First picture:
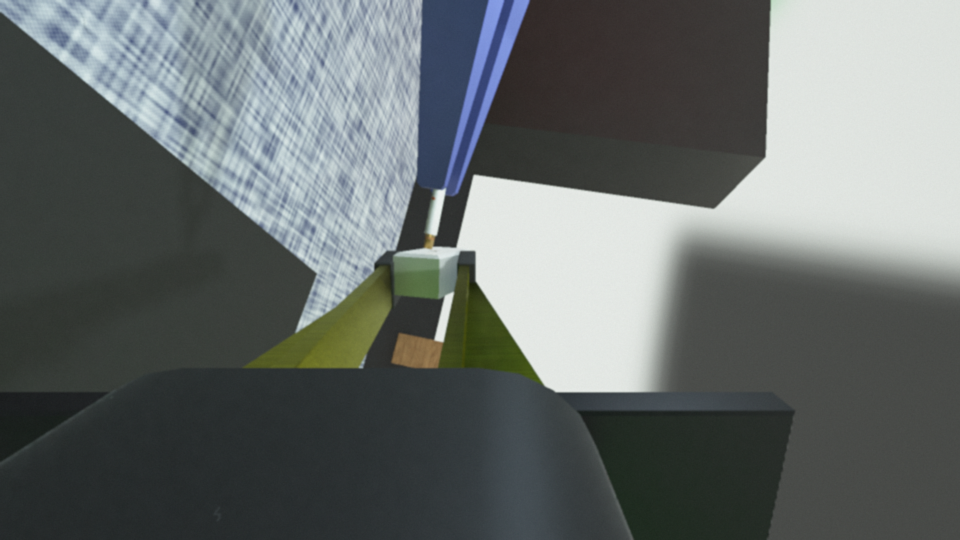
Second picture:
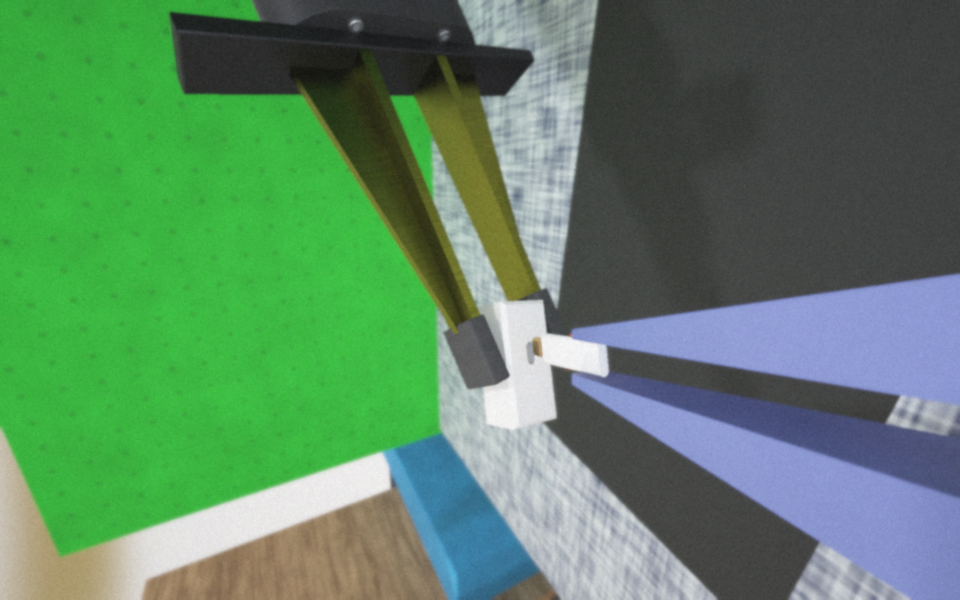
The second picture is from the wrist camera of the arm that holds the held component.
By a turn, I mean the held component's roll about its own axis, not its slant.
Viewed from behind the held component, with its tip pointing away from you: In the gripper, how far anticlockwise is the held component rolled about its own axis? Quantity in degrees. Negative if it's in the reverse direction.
7
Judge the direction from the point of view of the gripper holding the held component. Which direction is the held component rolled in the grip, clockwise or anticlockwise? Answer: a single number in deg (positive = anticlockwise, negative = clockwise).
7
